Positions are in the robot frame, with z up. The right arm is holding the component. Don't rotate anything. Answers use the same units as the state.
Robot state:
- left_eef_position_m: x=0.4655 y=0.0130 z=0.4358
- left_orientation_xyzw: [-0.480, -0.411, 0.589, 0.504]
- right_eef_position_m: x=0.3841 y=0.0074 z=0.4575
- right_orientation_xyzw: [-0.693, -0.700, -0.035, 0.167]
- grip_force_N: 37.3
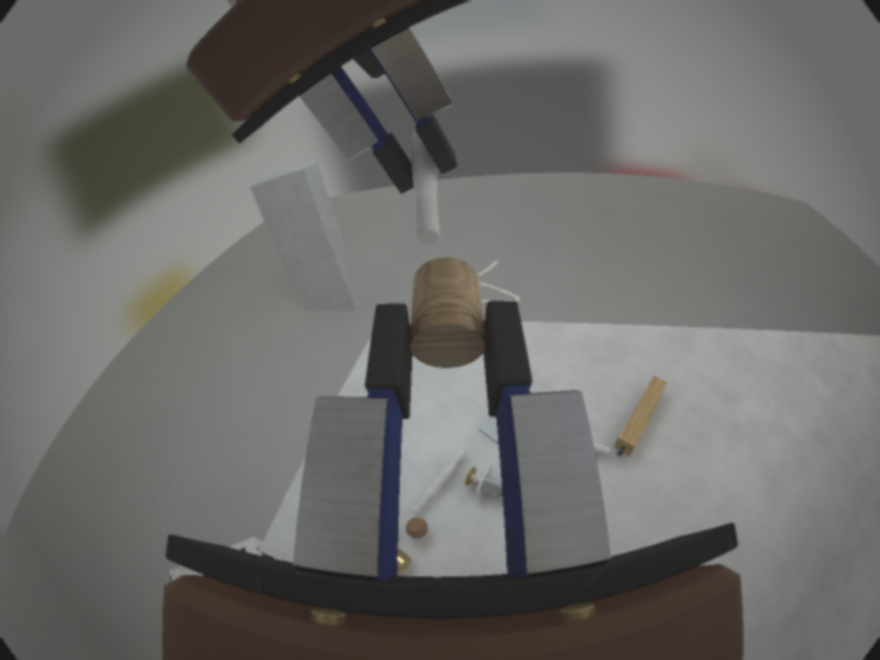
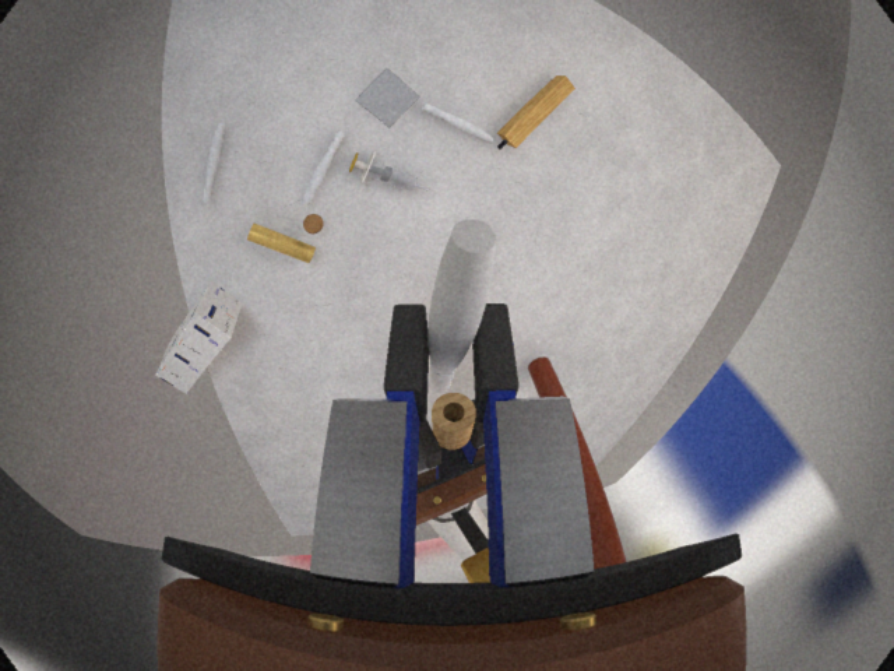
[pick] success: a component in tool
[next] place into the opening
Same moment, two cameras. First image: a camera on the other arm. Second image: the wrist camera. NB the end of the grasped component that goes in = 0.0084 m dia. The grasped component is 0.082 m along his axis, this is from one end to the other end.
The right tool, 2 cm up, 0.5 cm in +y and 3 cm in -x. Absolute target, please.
x=0.3541 y=0.0124 z=0.4775
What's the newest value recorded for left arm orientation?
[-0.480, -0.411, 0.589, 0.504]
